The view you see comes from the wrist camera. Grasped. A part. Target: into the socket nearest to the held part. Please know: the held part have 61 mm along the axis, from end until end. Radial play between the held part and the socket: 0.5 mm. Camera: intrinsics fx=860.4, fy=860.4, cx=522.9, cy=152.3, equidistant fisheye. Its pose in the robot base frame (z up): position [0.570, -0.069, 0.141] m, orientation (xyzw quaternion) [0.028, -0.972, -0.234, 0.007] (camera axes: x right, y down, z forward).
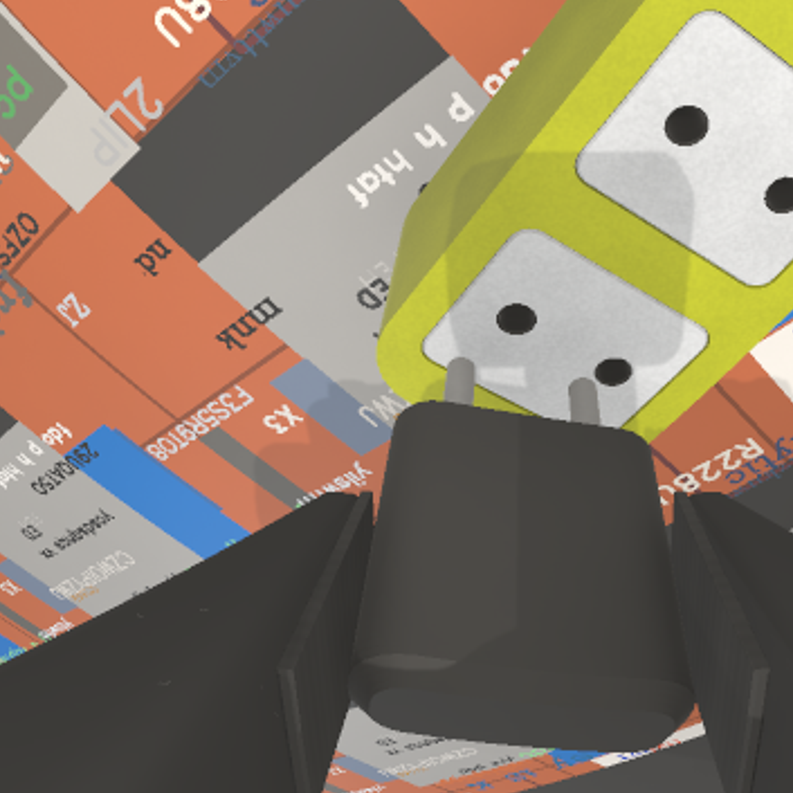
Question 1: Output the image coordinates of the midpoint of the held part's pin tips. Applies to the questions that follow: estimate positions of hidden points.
[522, 377]

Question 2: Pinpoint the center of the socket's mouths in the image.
[566, 346]

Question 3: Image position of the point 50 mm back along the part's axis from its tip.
[523, 644]

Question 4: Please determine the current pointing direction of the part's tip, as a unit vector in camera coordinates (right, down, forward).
[0.00, -0.38, 0.93]

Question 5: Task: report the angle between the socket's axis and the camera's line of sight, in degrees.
40°

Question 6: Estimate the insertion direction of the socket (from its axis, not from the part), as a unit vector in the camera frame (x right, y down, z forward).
[0.00, -0.46, 0.89]

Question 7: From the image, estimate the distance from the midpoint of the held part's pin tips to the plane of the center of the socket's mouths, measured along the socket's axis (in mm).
4.4 mm

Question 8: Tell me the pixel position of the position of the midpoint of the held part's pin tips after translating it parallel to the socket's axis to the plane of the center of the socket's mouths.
[522, 358]

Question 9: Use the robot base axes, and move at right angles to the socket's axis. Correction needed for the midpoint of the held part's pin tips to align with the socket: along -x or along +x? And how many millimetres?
-x, 6.7 mm

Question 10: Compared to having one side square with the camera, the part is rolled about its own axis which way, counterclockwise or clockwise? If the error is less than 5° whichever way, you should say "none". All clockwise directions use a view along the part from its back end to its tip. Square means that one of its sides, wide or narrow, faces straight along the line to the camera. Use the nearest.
Clockwise

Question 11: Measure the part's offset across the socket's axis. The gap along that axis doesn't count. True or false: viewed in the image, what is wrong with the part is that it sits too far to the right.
False

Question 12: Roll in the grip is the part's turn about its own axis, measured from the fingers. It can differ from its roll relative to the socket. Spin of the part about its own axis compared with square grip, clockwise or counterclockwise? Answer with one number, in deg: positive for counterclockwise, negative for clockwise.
-12

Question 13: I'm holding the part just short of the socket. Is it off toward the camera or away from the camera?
It's off away from the camera.

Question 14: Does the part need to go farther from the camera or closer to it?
Closer to the camera, by 2.2 mm.

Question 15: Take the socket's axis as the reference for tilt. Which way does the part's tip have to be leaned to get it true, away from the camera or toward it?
Toward

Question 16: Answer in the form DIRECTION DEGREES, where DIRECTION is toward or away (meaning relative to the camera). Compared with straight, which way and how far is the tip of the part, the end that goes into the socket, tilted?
away 5

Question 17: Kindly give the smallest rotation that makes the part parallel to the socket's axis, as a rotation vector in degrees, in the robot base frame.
[-5, 0, 0]

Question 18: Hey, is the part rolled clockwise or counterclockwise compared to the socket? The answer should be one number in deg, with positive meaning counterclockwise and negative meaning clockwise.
23

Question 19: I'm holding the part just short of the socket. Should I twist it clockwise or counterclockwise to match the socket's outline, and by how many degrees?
Clockwise, 23 degrees.

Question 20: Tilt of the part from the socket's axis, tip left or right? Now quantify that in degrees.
0°
